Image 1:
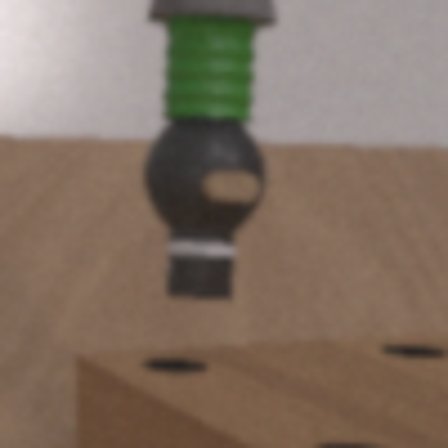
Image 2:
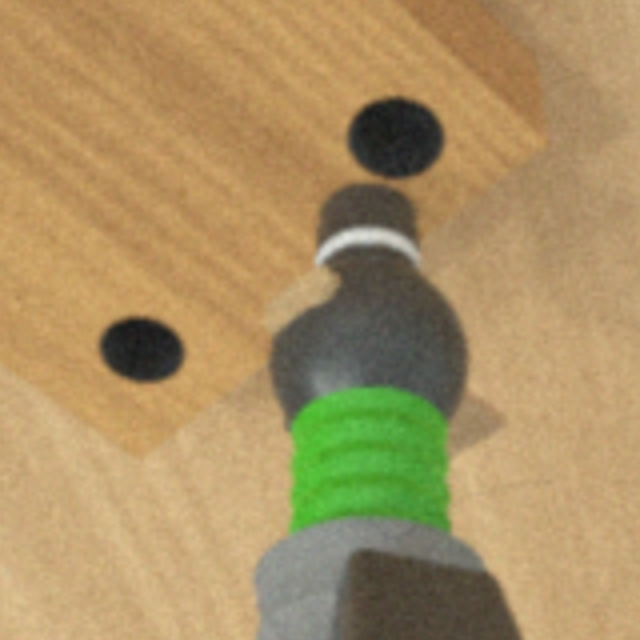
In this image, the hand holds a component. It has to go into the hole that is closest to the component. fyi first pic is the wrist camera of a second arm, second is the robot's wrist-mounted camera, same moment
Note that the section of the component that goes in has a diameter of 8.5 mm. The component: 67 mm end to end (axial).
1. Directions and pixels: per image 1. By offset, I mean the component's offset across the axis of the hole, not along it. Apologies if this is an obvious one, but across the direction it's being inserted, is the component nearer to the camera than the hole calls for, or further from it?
further

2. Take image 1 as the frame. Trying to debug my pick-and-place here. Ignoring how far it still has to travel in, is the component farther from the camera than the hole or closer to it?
Farther

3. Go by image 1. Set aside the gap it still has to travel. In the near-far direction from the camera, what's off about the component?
It's too far from the camera.

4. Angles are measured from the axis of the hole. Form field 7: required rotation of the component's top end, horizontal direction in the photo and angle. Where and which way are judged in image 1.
Left, 2°

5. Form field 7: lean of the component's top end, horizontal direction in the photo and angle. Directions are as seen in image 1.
Right, 2°

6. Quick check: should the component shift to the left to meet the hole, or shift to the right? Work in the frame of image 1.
It should shift to the left.

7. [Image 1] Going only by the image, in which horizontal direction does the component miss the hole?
Rightward

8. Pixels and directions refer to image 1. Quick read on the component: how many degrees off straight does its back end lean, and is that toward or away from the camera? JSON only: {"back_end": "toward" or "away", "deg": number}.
{"back_end": "away", "deg": 11}

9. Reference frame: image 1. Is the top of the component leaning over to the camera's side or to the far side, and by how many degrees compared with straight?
To the far side, 11 degrees.
